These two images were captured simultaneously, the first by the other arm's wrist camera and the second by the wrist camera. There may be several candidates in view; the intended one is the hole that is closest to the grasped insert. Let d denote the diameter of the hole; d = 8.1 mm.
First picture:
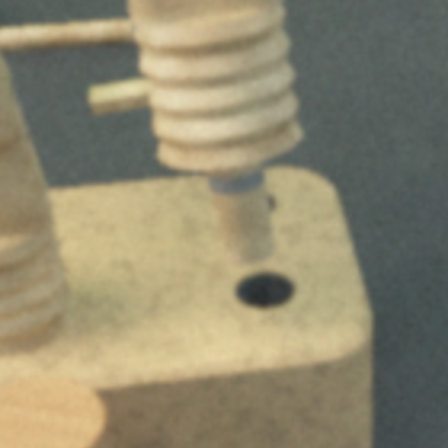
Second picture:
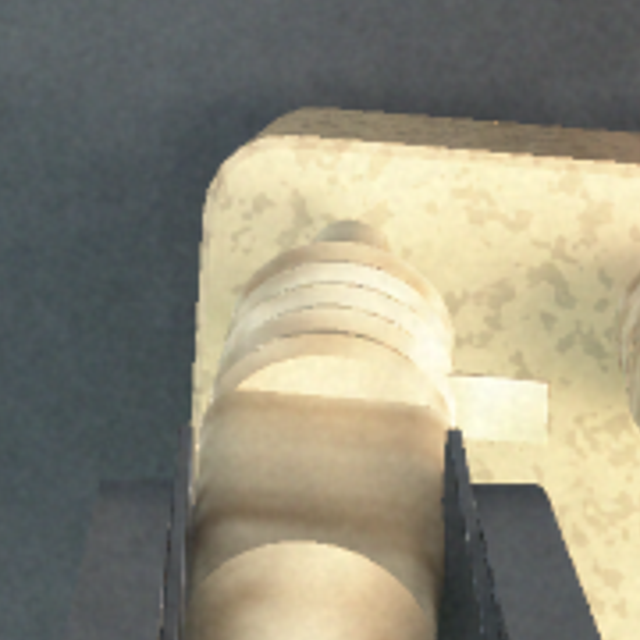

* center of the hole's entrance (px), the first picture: (265, 290)
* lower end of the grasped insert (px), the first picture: (249, 255)
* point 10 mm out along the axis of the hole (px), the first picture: (260, 229)
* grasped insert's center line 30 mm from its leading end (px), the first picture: (208, 16)
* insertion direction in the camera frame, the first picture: [0.01, 0.68, 0.73]
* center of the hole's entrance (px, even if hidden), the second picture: (335, 297)
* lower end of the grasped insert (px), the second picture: (349, 255)
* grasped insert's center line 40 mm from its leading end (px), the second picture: (319, 544)
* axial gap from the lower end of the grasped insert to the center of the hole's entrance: 11.1 mm
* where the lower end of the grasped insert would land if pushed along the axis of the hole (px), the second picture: (362, 229)
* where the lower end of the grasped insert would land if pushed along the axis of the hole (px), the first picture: (255, 322)
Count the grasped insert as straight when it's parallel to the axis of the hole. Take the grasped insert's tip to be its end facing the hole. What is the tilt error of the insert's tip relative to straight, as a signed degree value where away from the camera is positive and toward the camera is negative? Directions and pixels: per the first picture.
-12.4°
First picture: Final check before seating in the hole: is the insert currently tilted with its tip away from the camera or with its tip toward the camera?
It is tilted with its tip 12.4° toward the camera.
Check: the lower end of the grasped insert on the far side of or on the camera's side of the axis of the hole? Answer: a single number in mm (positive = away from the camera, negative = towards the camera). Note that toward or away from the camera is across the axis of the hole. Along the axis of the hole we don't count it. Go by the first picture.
-7.0
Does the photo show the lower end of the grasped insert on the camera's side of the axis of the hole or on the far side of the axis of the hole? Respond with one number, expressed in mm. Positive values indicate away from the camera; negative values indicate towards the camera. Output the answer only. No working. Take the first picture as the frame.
-7.0
